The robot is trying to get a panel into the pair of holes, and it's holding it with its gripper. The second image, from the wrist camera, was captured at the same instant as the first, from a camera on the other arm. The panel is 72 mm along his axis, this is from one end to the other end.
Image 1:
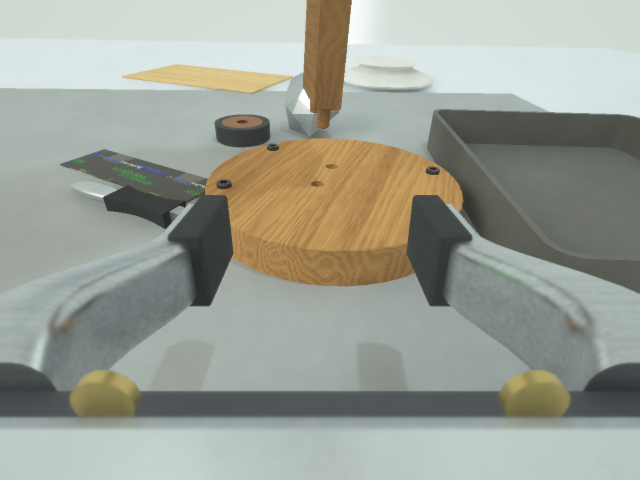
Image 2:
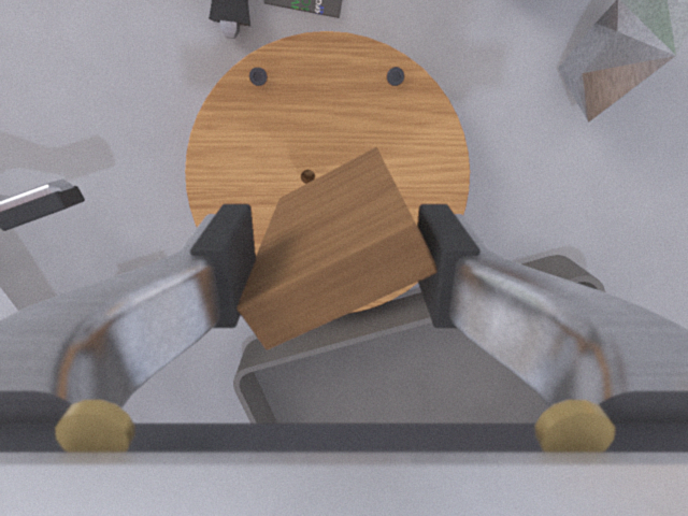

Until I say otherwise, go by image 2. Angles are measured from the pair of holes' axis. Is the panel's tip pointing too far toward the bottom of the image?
No
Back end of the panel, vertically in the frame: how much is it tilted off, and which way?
3°, down
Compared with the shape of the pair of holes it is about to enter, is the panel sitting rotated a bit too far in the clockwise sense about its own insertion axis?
No
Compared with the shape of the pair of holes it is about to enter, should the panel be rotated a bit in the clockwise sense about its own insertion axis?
Yes
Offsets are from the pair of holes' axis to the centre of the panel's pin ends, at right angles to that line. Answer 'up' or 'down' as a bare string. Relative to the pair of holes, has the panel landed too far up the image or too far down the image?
up
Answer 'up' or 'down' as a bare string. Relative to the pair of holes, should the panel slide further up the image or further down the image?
down
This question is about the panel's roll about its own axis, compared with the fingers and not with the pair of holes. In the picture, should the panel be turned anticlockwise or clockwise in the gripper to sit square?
clockwise
